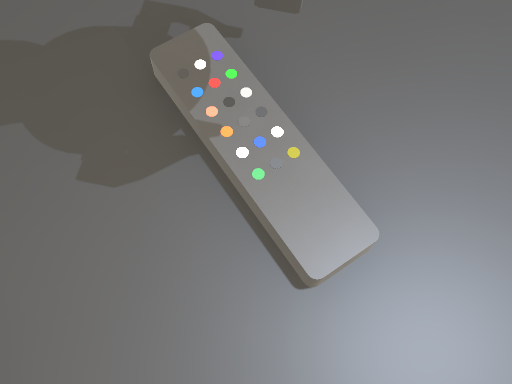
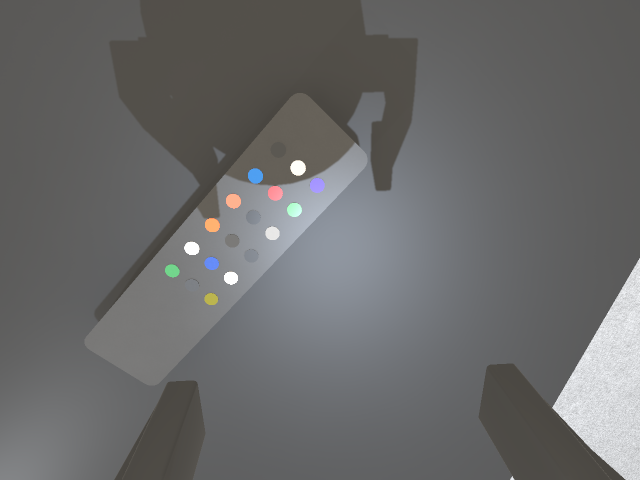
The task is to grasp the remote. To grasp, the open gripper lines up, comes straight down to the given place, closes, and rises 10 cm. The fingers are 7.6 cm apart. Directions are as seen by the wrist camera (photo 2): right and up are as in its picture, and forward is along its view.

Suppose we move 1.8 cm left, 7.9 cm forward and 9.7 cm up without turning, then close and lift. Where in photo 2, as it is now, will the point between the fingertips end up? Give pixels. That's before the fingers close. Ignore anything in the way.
[297, 128]

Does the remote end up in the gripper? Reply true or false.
false
